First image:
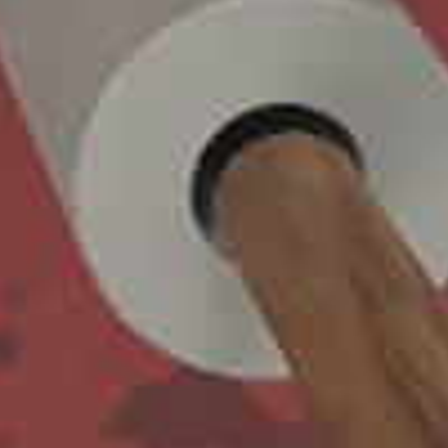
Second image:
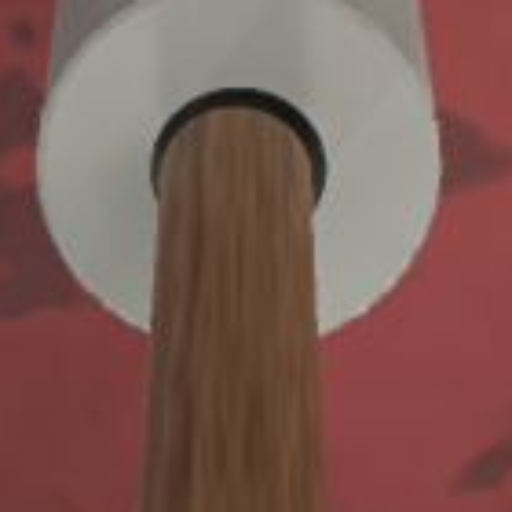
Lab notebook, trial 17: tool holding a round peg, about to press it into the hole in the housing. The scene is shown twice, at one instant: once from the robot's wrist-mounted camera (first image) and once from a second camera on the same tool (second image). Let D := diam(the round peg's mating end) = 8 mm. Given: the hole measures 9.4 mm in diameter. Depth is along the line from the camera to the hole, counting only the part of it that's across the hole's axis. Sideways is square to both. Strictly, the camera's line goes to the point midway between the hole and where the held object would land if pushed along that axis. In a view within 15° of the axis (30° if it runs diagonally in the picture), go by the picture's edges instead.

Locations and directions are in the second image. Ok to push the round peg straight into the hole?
Yes. It's lined up and straight, so slide it straight in.
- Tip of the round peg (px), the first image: [288, 205]
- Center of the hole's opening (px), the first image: [279, 188]
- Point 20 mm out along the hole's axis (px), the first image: [354, 316]
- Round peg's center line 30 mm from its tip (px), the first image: [413, 410]
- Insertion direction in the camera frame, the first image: [-0.06, -0.30, 0.95]
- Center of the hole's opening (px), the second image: [238, 170]
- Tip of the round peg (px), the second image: [235, 177]
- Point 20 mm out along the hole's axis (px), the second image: [239, 334]
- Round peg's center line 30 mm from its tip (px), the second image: [232, 444]
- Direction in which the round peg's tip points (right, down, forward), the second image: [0.01, -0.27, 0.96]
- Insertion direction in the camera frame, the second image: [0.00, -0.27, 0.96]
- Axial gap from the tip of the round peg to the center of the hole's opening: 2 mm
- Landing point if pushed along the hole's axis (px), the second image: [235, 164]
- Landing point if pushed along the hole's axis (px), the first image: [281, 194]
